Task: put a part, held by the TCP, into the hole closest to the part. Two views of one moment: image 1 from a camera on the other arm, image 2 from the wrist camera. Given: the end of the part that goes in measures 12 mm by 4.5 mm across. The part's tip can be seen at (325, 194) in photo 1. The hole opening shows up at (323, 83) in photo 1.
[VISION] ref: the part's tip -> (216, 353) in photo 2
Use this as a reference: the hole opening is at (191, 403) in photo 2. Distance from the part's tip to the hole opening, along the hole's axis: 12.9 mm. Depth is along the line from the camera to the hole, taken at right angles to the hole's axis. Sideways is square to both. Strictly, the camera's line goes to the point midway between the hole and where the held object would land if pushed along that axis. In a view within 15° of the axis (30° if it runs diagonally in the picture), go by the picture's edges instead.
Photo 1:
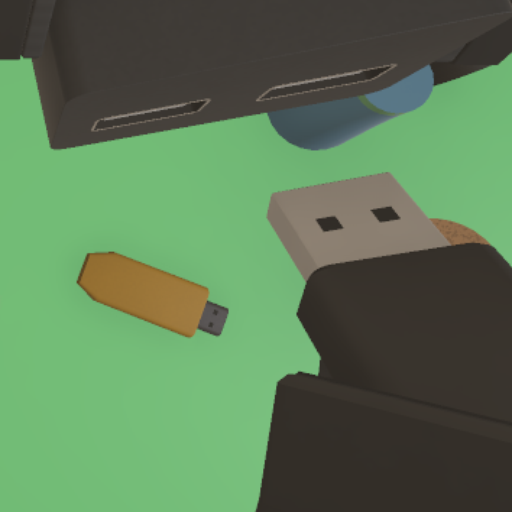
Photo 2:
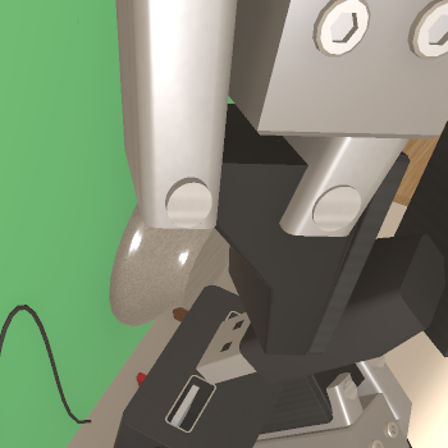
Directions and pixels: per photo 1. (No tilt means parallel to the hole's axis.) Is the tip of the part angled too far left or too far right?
Too far left
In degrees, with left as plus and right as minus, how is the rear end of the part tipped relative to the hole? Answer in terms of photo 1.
-14°
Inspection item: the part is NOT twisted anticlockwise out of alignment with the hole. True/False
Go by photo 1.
False
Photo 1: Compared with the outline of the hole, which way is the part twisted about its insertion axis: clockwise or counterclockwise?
It's twisted counterclockwise.
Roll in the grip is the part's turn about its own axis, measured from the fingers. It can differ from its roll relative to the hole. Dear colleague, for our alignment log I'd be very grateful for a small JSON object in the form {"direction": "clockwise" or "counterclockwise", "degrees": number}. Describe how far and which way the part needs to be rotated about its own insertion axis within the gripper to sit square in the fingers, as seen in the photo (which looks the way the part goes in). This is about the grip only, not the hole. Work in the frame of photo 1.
{"direction": "counterclockwise", "degrees": 33}
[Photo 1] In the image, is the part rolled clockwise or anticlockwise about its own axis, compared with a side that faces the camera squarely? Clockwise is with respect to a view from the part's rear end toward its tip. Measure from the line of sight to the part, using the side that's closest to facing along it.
clockwise
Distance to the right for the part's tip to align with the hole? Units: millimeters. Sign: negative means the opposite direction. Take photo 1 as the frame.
+2.9
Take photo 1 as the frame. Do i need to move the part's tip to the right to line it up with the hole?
yes
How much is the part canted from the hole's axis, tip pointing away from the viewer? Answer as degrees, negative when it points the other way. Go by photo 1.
+30
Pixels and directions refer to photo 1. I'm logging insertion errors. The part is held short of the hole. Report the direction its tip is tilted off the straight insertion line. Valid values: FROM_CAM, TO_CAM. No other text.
FROM_CAM
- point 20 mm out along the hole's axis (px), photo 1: (376, 251)
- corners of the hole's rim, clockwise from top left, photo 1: (257, 100), (273, 87), (395, 64), (371, 79)
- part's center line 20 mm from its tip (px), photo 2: (313, 319)
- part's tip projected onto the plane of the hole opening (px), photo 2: (197, 391)
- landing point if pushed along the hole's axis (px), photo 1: (292, 89)
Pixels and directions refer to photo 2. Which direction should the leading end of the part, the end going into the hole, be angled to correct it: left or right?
right
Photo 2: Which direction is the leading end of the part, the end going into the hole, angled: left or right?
left
